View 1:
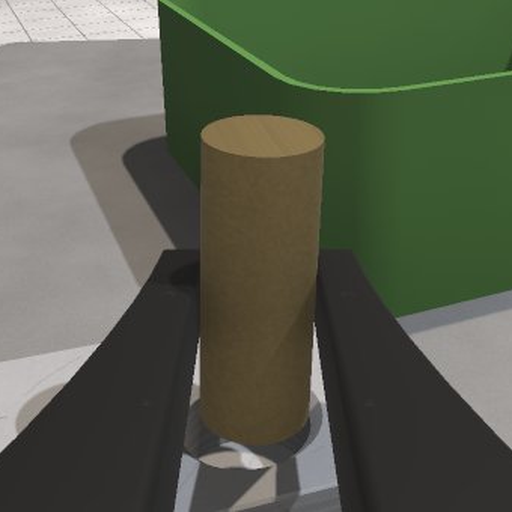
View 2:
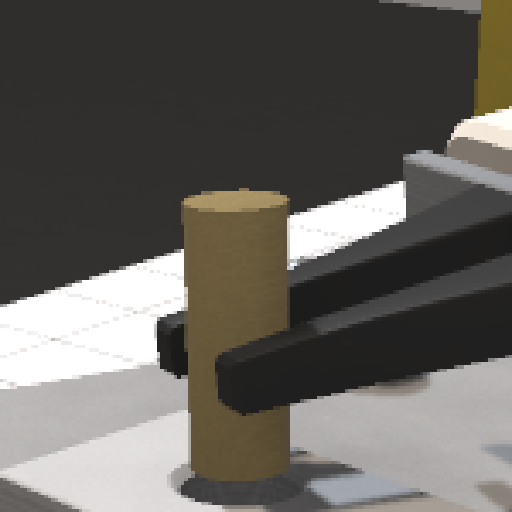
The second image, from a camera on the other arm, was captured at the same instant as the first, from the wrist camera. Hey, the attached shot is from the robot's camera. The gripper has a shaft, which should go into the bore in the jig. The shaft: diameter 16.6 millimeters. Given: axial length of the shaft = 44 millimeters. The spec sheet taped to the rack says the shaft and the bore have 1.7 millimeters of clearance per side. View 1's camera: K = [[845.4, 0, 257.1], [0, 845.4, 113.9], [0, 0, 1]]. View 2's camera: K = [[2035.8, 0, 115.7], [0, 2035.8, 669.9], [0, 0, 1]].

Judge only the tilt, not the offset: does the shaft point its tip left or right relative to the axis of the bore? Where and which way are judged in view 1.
left

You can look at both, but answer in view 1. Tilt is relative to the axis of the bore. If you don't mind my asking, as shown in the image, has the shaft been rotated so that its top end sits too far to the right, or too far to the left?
Its top end sits 3° too far to the right.

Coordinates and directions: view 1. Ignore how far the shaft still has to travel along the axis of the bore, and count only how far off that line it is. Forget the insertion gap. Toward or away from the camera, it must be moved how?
Away from the camera

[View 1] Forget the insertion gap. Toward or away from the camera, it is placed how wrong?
Too much toward the camera

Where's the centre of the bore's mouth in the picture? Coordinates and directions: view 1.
[244, 414]

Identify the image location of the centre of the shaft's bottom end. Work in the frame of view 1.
[254, 407]

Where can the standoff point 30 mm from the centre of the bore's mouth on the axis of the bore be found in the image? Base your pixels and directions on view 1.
[238, 236]

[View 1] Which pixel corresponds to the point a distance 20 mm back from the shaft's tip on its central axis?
[257, 290]

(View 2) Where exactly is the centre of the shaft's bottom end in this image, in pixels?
[239, 465]

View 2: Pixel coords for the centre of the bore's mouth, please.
[239, 479]

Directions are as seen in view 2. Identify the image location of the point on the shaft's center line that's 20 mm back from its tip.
[237, 348]

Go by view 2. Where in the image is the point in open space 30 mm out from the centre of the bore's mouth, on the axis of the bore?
[240, 304]

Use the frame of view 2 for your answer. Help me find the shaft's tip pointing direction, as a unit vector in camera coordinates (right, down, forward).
[0.04, 0.91, 0.41]

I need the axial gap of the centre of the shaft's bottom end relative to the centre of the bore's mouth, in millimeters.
1.8 mm

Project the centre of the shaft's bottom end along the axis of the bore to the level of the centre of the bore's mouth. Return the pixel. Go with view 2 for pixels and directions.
[239, 475]

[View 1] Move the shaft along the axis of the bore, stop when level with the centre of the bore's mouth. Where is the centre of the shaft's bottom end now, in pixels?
[254, 417]

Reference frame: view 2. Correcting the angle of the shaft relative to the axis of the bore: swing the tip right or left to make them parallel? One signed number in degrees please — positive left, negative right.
+1

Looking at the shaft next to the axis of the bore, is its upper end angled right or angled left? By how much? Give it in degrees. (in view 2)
left, 1°
